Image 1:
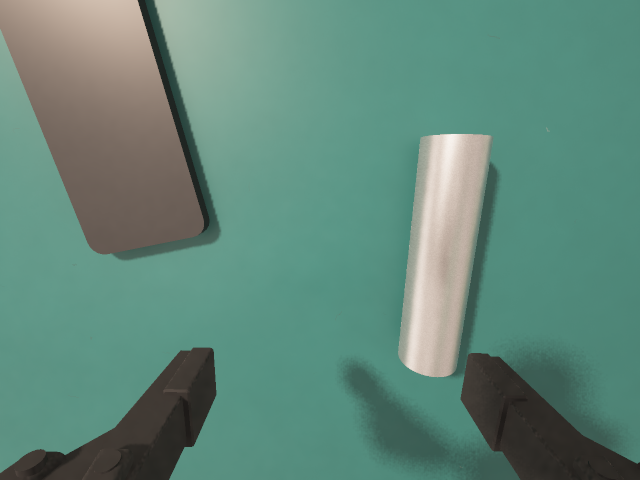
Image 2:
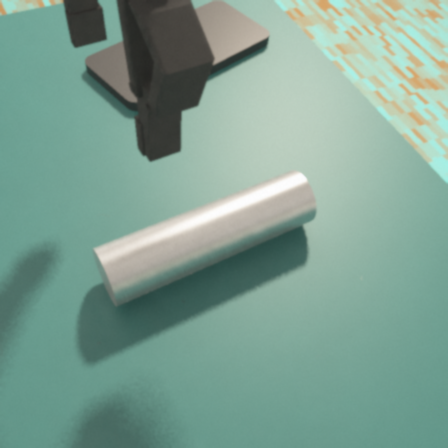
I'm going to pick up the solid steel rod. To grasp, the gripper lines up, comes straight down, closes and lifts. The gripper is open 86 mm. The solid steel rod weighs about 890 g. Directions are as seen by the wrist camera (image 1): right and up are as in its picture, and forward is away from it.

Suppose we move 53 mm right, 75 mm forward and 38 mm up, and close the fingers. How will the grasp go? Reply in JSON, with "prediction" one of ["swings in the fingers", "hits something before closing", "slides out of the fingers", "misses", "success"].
{"prediction": "success"}

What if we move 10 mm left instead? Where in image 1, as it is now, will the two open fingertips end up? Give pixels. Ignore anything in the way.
[186, 371] and [435, 376]

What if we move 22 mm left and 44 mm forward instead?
[202, 332] and [375, 336]

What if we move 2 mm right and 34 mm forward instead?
[247, 338] and [432, 342]

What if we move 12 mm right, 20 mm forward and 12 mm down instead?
[262, 379] and [468, 383]

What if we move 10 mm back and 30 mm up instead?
[204, 288] and [478, 294]

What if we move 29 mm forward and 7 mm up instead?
[239, 327] and [432, 331]

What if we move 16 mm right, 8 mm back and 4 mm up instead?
[256, 370] and [525, 375]
